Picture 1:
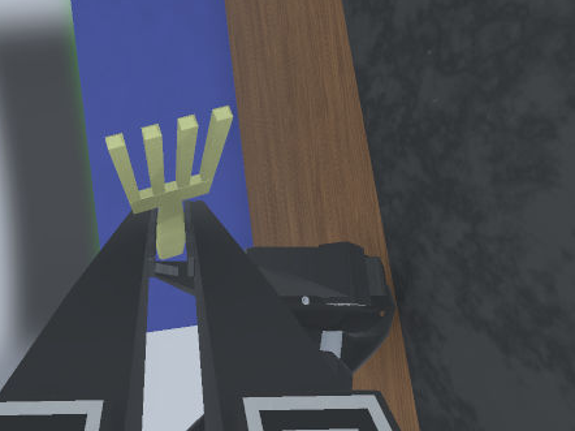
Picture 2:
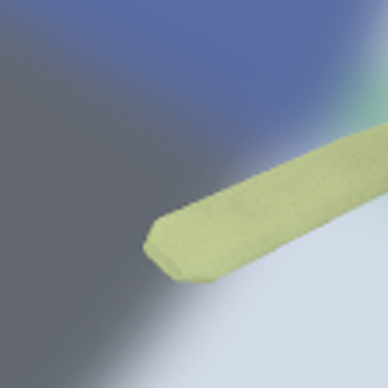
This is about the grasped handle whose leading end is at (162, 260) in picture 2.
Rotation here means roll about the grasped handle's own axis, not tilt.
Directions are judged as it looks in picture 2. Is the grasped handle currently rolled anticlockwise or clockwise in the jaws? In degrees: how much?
15 deg clockwise
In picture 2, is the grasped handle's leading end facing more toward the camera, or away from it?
Toward
